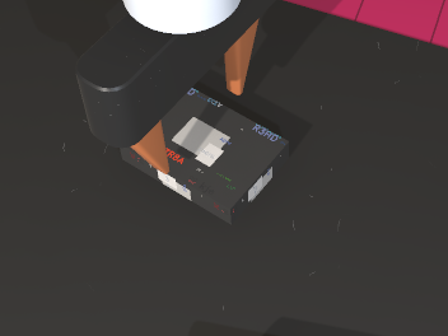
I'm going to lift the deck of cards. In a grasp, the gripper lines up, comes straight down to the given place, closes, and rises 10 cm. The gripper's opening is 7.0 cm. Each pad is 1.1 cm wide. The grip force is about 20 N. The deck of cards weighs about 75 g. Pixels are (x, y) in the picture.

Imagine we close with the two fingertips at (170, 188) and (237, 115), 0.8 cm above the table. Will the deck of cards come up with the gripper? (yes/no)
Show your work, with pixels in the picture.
Way in: clear.
The fingers overlap it by 1.0 cm from their tips.
Width at the pads: 6.1 cm
Once gripped, the pads press on it head-on.
Weight: about 75 g
Center of mass: (204, 150), 0.1 cm horizontally from the middle of where it's gripped
The pads can hold that.
Answer: yes
